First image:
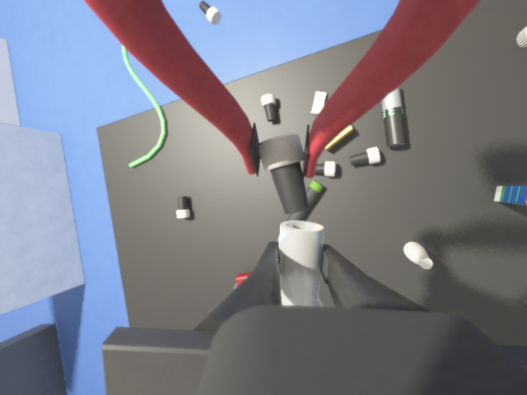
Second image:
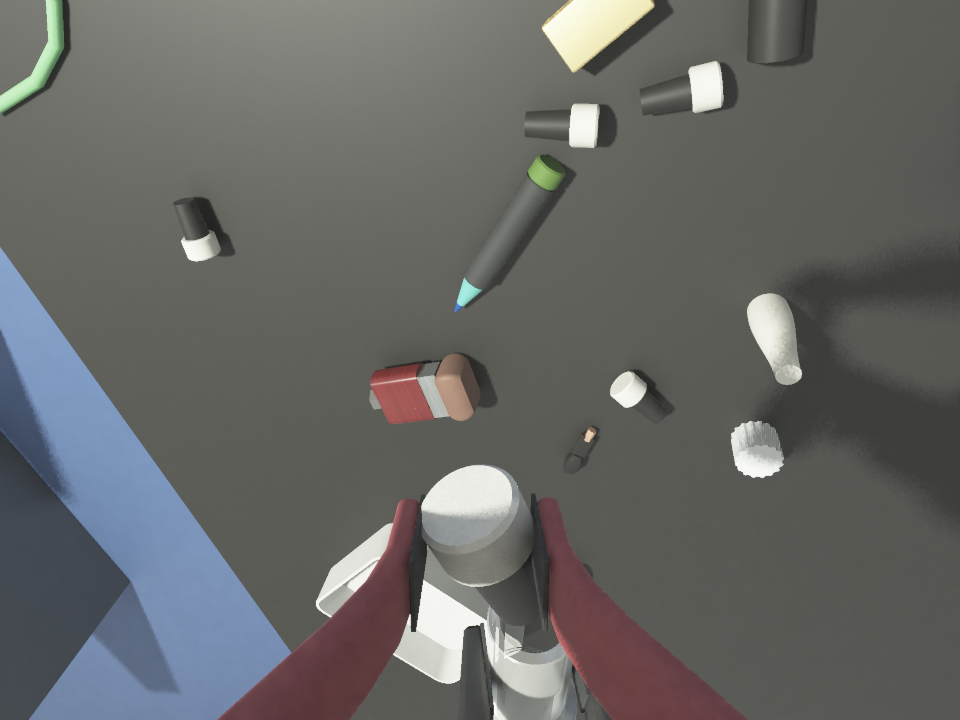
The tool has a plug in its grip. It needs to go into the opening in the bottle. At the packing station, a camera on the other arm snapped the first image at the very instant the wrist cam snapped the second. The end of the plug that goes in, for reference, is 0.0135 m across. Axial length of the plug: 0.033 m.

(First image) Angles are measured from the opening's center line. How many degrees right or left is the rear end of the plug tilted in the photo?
19° left.
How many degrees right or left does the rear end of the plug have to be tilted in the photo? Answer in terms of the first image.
19° right.
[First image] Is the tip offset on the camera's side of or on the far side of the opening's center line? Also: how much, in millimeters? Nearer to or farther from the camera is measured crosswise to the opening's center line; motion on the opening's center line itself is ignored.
far side, 1.0 mm
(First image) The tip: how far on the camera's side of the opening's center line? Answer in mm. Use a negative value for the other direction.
-1.0
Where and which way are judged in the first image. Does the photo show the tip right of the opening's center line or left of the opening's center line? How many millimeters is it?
left, 2.7 mm
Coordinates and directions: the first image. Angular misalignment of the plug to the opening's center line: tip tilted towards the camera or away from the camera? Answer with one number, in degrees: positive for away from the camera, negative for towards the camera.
0
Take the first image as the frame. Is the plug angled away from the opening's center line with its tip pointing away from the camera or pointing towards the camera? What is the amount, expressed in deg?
0 deg
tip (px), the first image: [297, 210]
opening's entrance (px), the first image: [302, 225]
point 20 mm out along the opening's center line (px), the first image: [305, 180]
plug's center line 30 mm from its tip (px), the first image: [279, 145]
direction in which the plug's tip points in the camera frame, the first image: [0.27, 0.96, 0.07]
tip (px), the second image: [520, 599]
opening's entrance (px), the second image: [532, 620]
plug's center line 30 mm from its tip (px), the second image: [471, 513]
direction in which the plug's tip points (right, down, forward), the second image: [0.33, 0.73, 0.60]
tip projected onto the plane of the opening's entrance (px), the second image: [519, 615]
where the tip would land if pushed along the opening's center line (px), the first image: [296, 224]
